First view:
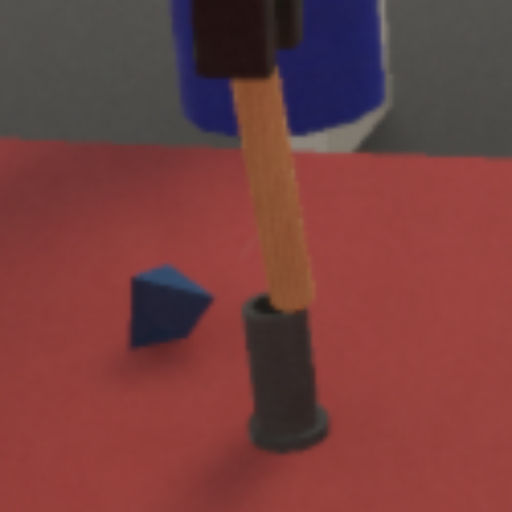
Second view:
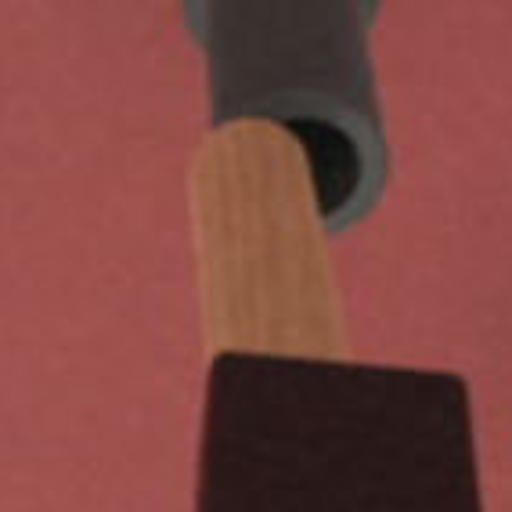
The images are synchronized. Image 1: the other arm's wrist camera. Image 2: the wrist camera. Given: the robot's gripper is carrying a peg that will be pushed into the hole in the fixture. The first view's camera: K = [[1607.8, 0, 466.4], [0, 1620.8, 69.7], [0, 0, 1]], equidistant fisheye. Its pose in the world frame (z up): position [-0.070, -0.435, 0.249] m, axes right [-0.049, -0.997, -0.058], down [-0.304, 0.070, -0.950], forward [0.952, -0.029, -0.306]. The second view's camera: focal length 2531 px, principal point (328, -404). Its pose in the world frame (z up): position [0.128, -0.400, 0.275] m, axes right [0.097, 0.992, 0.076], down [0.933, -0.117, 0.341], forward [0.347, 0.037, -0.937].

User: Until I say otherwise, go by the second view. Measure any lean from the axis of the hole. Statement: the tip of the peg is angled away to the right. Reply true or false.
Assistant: false
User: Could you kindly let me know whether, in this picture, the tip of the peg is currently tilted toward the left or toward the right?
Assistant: The tip is tilted toward the left.
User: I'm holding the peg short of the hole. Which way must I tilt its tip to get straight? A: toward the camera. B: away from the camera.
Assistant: A
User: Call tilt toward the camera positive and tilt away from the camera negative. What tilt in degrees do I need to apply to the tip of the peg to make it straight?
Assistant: +10°
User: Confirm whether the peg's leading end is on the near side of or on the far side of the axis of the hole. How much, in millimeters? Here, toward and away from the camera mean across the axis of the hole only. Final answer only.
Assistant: 1 mm to the near side
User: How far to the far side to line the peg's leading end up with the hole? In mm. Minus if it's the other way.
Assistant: 1
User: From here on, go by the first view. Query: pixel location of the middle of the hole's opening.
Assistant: (274, 303)
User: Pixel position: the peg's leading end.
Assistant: (293, 301)
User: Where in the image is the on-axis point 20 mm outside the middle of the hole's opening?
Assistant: (264, 218)
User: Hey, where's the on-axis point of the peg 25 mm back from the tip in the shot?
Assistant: (275, 202)
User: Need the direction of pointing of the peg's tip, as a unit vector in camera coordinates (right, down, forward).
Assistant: [0.09, 0.88, 0.46]
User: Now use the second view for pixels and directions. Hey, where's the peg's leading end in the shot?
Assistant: (247, 170)
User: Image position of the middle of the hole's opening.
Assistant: (301, 170)
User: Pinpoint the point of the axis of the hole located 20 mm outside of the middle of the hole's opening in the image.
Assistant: (319, 320)
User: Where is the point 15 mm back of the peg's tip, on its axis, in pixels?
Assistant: (260, 250)
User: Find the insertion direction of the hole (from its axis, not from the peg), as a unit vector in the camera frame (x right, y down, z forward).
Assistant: [-0.08, -0.34, 0.94]
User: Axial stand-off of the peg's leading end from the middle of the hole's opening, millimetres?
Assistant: 1 mm
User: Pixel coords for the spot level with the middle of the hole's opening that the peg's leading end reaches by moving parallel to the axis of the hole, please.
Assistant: (247, 165)
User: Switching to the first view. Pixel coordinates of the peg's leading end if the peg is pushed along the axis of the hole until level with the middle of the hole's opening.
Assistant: (293, 304)
